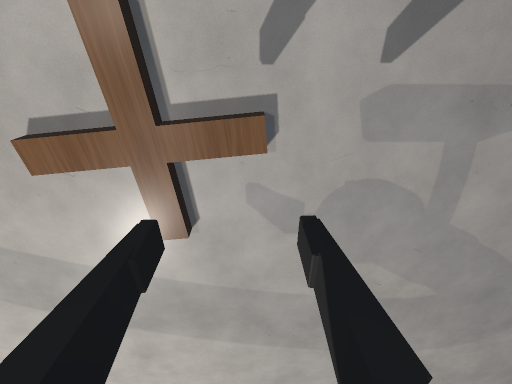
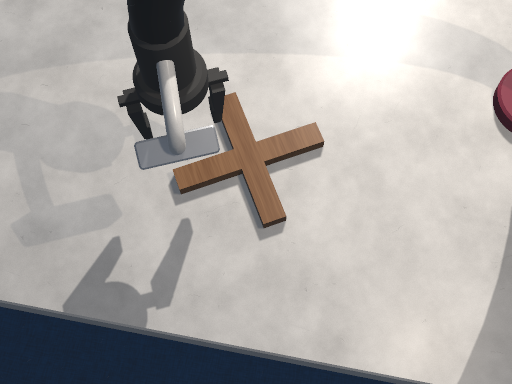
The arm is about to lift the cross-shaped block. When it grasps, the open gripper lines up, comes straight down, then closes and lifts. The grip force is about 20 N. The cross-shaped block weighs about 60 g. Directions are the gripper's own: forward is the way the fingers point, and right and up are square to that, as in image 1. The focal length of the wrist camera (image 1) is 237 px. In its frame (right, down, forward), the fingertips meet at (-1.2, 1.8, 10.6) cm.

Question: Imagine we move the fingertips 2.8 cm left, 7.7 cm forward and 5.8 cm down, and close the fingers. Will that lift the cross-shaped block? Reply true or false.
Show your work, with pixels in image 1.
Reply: Open fingertips: (171, 230) and (243, 228)
Their height above the table: 0.6 cm
Way in: a finger hits the cross-shaped block at (165, 227).
Answer: false
